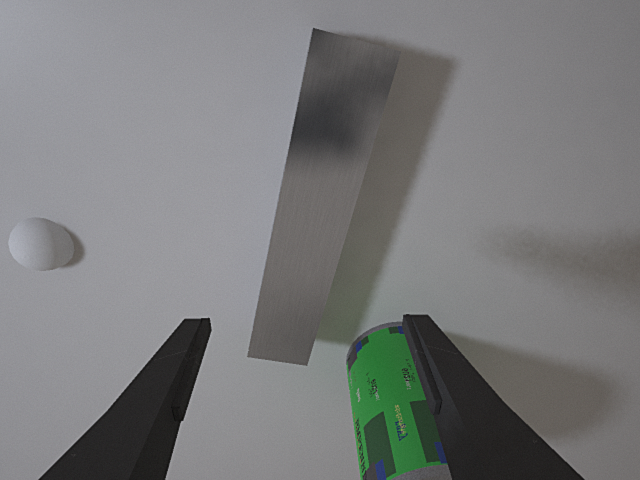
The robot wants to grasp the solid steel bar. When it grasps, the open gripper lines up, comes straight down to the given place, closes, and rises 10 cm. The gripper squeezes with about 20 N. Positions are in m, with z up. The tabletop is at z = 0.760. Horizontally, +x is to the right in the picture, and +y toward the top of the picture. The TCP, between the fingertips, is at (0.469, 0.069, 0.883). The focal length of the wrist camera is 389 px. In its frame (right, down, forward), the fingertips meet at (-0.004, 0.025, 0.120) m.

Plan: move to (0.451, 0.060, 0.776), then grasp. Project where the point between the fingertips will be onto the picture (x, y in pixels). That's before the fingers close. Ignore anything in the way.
(273, 211)

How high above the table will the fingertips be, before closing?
0.016 m

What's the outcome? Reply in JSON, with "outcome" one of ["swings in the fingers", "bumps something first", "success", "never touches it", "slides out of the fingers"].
{"outcome": "bumps something first"}

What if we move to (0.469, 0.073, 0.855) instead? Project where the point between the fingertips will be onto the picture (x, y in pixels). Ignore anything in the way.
(306, 264)

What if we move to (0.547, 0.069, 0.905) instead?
(602, 370)
